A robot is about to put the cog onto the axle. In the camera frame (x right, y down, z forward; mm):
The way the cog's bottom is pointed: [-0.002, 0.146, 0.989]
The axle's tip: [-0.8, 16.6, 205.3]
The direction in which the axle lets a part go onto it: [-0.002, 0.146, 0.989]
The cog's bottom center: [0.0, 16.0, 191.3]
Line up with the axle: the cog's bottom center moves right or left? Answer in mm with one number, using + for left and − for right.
0.8
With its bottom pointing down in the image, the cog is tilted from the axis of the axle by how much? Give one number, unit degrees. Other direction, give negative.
0.0
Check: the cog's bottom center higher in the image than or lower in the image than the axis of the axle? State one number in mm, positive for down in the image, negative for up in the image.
1.4
